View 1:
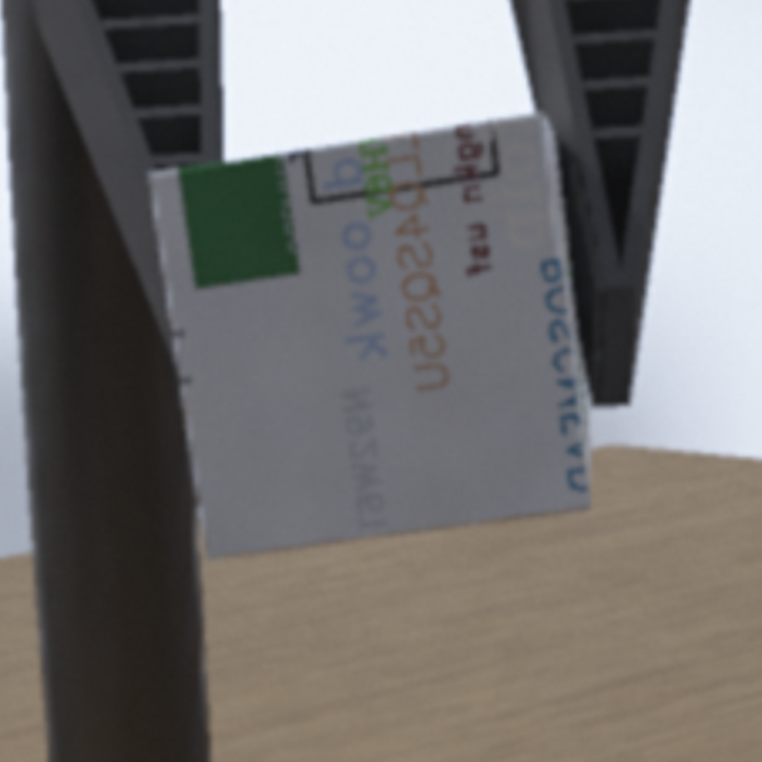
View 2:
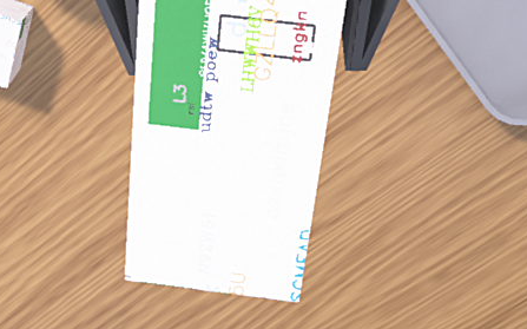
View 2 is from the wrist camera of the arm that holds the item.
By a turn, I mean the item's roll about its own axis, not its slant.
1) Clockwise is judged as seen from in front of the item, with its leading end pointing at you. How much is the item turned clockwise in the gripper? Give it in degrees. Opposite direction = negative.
-5

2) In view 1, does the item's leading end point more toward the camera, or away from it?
Toward

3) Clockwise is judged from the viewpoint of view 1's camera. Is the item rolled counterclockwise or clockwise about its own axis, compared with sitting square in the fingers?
Counterclockwise

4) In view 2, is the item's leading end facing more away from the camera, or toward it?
Away
